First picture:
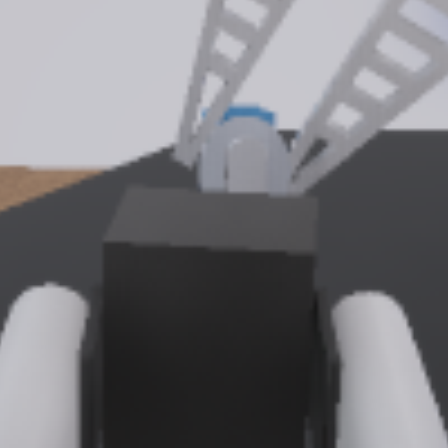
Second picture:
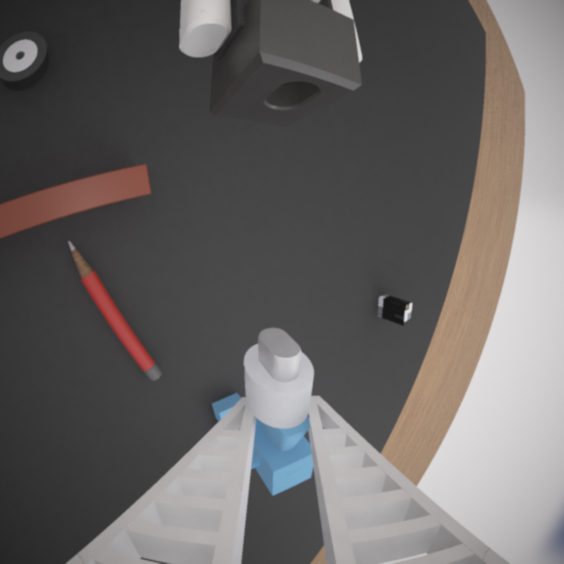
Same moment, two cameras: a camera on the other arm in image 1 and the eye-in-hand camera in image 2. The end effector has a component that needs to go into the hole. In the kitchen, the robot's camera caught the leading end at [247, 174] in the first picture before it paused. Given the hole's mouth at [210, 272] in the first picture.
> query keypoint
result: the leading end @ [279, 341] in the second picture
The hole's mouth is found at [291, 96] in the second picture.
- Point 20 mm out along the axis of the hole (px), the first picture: [221, 227]
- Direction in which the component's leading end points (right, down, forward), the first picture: [0.04, 0.03, -1.00]
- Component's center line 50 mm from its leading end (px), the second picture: [275, 444]
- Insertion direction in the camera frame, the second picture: [-0.01, -0.99, -0.13]
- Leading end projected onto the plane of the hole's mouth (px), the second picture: [276, 103]
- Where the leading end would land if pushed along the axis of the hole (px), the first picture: [219, 304]

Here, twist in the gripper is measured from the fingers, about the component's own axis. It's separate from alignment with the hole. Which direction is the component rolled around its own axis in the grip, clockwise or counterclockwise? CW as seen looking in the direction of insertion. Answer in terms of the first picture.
Clockwise

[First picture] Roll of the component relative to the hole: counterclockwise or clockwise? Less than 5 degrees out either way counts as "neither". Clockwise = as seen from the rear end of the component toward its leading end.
neither

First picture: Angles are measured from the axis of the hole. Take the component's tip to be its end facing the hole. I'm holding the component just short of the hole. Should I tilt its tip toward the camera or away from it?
Away from the camera.

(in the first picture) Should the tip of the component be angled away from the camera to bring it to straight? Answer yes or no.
yes

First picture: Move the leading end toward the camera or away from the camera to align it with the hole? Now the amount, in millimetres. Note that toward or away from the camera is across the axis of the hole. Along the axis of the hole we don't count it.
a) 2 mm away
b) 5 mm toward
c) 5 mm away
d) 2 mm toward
b

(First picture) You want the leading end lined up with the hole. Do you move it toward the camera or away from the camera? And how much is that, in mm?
Toward, 5 mm

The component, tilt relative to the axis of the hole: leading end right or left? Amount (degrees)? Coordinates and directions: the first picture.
Right, 3 degrees

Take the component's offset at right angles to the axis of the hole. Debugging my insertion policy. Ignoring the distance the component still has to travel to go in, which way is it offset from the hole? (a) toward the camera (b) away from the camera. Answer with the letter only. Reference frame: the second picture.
b

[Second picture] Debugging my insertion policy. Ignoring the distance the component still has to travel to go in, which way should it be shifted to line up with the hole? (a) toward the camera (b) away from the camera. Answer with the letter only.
a
